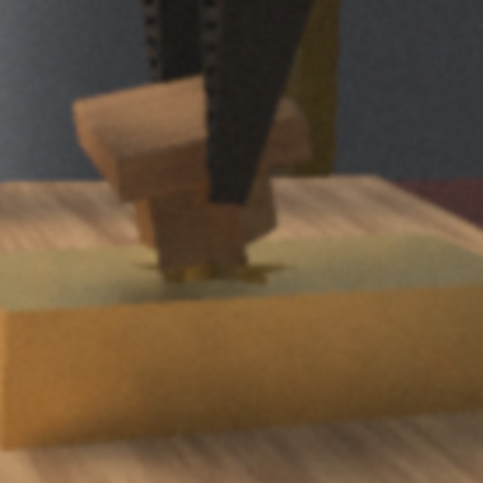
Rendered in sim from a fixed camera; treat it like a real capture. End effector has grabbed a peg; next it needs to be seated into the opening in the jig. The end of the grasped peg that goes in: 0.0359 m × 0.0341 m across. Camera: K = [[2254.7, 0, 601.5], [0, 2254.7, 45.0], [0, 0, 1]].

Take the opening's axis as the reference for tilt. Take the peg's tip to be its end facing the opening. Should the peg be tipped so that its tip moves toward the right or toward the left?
Its tip should move toward the left.
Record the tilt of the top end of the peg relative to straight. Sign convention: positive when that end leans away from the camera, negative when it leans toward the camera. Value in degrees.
-13°
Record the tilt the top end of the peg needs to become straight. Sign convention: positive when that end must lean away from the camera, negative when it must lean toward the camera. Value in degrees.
13°
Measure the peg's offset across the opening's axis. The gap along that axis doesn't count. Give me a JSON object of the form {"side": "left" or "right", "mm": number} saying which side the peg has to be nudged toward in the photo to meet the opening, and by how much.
{"side": "right", "mm": 2.0}
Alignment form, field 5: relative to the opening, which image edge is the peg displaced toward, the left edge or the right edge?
Left edge
